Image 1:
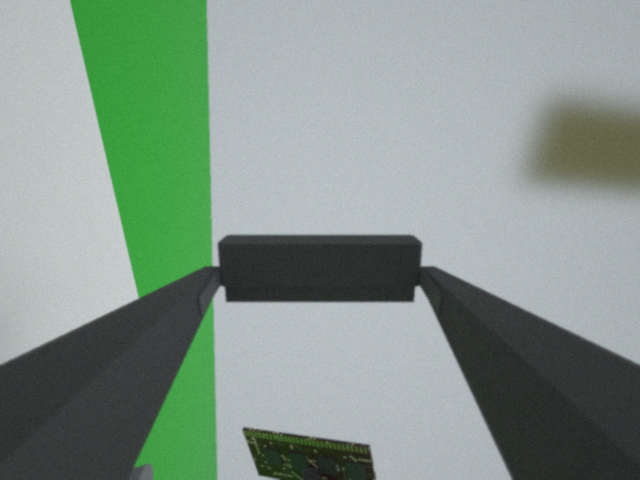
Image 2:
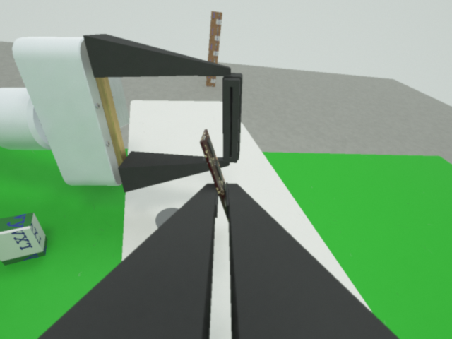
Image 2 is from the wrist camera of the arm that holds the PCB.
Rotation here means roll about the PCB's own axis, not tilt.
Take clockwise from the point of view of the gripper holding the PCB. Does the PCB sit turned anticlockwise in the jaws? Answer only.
Yes

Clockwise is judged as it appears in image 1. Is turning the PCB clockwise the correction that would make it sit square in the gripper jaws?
No

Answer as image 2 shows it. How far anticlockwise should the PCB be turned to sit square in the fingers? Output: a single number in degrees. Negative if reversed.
-18
